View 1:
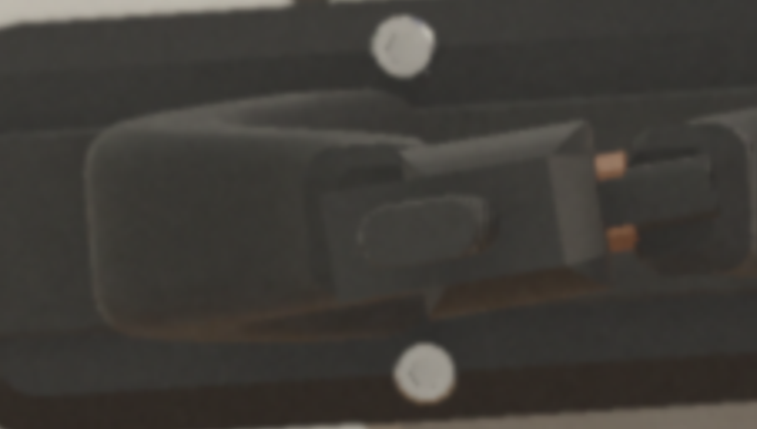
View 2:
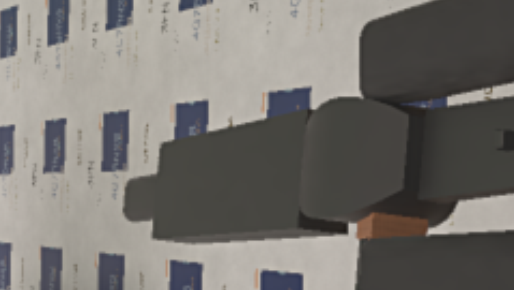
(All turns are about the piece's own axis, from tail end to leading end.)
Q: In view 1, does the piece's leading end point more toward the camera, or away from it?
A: Toward

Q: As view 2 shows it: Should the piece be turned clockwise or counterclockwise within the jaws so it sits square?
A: Counterclockwise

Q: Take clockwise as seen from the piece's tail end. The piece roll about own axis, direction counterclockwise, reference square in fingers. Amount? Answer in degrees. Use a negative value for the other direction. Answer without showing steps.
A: -6
